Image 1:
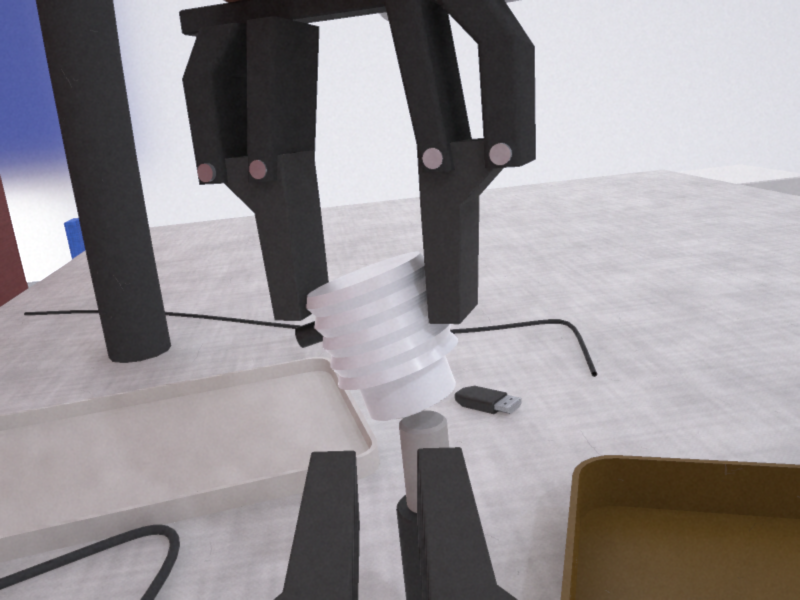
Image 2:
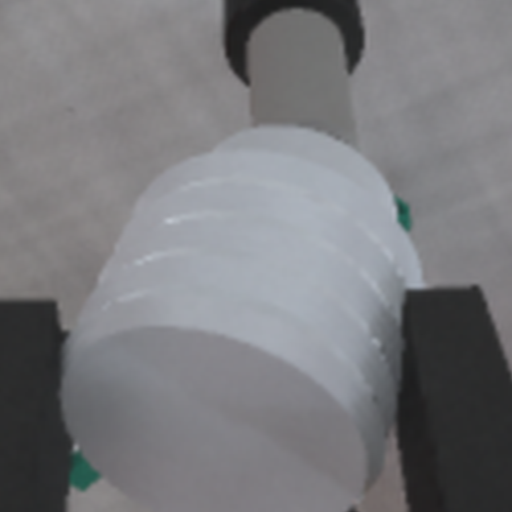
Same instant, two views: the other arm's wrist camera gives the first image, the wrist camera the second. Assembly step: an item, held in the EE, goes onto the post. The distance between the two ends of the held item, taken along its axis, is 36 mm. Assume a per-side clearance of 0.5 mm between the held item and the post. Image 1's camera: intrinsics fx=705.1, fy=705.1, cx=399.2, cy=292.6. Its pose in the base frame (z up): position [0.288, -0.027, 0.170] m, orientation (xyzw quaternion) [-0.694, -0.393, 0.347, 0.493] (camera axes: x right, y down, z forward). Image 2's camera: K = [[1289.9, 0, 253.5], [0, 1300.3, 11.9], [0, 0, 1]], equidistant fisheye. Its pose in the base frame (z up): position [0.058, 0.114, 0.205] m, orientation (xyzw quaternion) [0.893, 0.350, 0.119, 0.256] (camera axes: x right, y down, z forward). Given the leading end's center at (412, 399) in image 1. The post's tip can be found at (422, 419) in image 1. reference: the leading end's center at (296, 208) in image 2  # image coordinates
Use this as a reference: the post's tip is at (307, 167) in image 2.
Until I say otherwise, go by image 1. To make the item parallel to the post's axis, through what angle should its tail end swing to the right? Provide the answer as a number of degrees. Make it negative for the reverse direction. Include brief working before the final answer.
Leading end at (412, 399)
30 mm back along its center line: (372, 295)
If it were straight, that would be at (402, 291)
The difference has a component of 31.0 px to the left
At about 3.91 px/mm, that's 31.0 / 3.91 = 7.9 mm
Its tail end leans asin(7.9 / 30) = 15° that way, so its leading end points to the right
So: 15
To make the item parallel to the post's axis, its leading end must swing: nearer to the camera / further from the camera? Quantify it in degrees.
7° further
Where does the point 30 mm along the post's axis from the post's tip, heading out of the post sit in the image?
(412, 313)
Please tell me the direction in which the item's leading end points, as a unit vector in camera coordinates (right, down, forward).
[0.36, 0.92, 0.15]
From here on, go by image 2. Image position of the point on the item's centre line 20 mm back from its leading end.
(252, 328)
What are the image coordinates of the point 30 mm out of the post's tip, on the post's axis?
(327, 353)
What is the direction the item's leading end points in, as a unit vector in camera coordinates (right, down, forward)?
[0.26, -0.51, 0.82]
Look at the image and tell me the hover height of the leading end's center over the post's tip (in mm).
6.2
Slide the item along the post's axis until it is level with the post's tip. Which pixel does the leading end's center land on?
(293, 174)
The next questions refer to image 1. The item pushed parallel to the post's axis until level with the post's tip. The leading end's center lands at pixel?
(415, 421)
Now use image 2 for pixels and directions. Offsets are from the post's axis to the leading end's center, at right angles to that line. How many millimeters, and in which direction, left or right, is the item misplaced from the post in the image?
1.9 mm, left
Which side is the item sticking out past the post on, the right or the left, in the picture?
left
